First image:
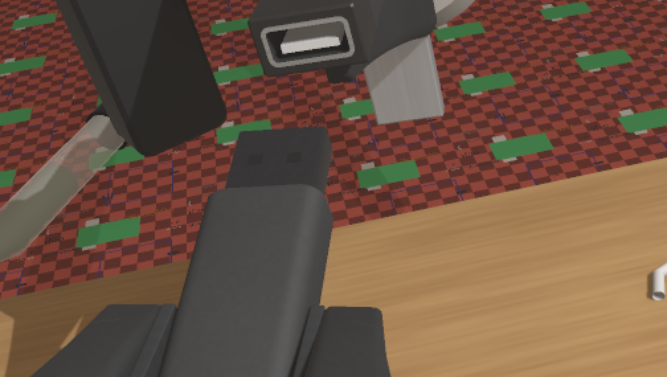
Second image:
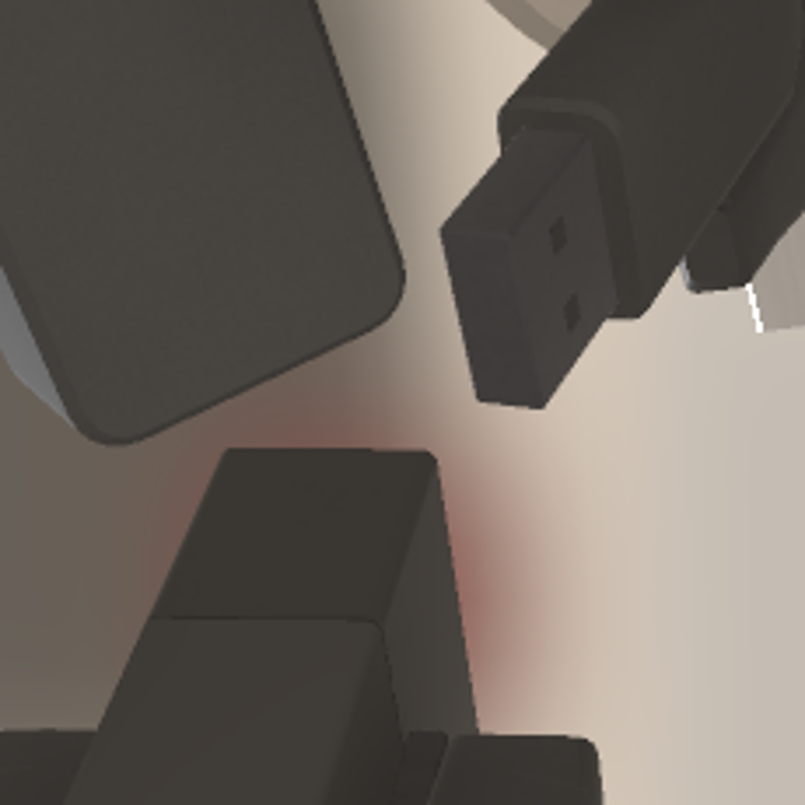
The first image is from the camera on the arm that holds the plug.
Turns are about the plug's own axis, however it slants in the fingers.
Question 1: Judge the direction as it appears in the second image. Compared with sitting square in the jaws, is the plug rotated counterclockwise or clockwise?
Clockwise
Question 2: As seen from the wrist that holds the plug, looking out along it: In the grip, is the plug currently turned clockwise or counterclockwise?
Counterclockwise
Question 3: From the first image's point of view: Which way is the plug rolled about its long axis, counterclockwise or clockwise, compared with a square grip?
Counterclockwise
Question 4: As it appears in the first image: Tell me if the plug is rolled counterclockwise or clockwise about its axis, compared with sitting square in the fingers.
Counterclockwise
